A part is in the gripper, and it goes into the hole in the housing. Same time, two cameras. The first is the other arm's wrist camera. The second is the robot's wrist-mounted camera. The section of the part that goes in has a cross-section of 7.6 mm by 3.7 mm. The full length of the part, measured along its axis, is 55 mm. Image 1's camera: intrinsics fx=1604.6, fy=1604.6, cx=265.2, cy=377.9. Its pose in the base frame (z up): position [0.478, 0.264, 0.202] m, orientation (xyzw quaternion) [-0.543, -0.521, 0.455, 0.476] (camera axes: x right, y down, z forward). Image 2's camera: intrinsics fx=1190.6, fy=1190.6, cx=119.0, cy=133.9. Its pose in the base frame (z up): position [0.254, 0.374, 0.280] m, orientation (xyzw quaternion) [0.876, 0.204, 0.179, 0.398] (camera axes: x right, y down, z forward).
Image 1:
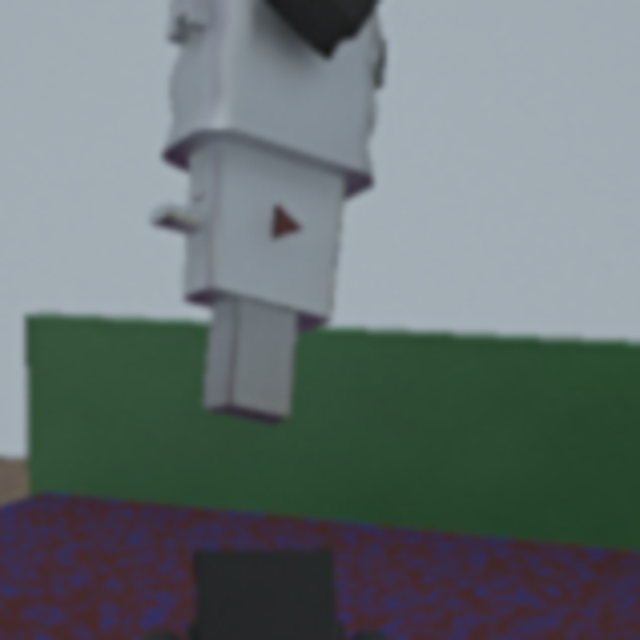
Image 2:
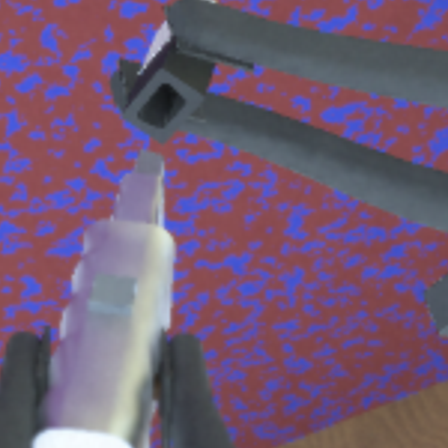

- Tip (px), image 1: (249, 413)
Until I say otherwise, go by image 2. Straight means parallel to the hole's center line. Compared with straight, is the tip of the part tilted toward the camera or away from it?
The tip is tilted 4° away from the camera.
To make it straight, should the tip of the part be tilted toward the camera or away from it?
The tip should be tilted 4° toward the camera.
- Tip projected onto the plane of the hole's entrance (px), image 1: (251, 554)
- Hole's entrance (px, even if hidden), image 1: (263, 559)
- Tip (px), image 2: (150, 171)
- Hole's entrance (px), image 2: (162, 107)
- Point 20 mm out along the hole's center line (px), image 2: (129, 192)
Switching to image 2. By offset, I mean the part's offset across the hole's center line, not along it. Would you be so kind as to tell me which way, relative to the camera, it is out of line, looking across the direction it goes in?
Away from the camera
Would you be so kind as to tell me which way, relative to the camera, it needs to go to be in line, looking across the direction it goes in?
Toward the camera
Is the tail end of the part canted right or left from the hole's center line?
Right
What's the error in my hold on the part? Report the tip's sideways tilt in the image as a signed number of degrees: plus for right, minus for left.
-5°
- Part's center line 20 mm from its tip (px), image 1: (266, 200)
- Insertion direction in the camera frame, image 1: [0.02, 0.94, -0.33]
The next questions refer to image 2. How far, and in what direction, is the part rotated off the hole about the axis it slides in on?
31 degrees counterclockwise
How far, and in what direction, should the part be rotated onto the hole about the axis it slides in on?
31 degrees clockwise
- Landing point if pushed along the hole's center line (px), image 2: (169, 119)
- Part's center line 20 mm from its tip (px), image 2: (131, 264)
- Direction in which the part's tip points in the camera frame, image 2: [0.15, -0.57, 0.81]
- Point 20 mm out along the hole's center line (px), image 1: (259, 342)
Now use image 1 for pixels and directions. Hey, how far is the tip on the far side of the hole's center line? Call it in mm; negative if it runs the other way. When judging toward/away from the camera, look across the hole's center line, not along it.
-2.1
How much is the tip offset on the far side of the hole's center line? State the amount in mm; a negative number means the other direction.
-2.1
